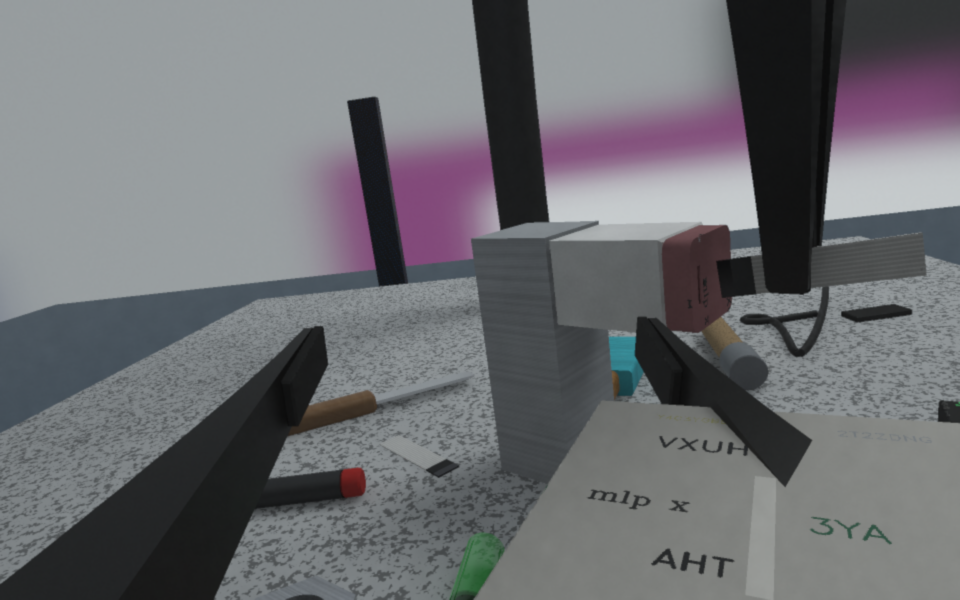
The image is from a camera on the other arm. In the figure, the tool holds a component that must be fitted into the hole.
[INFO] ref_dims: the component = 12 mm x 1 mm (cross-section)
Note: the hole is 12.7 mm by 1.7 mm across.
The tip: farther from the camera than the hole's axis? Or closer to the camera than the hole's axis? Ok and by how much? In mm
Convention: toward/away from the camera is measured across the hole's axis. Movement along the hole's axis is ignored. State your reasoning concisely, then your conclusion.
Tip at [719, 279], hole at [699, 285]
Gap along the axis ≈ 8.0 mm
Pushed straight in, it lands at [694, 278]
Its miss has a component of 5.6 px closer to the camera
Scale that way ≈ 1.23 px/mm
Offset = 5.6 / 1.23 = 4.6 mm
Answer: Closer, 4.6 mm
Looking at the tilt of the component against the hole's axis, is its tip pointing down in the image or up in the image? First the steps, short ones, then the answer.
Tip at [719, 279]
50 mm back along its center line: [911, 255]
If it were straight, that would be at [912, 286]
The difference has a component of 31.9 px up in the image
At about 3.75 px/mm, that's 31.9 / 3.75 = 8.5 mm
Its rear end leans asin(8.5 / 50) = 10° that way, so its tip points down in the image
Answer: Down
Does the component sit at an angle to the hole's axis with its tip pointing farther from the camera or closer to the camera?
Closer
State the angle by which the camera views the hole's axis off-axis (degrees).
68 deg
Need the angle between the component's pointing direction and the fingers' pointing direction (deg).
84 deg
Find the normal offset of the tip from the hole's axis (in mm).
5.0 mm
